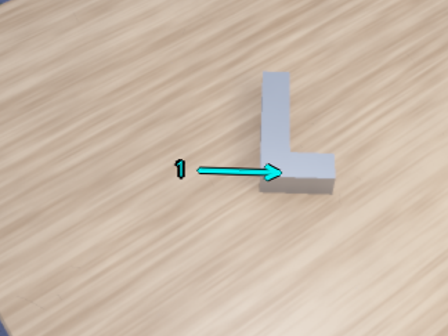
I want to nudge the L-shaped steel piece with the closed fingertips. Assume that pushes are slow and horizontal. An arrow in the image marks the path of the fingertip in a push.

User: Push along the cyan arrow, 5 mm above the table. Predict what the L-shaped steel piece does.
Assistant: It slides, and turns counterclockwise by about 20° (seen from above).
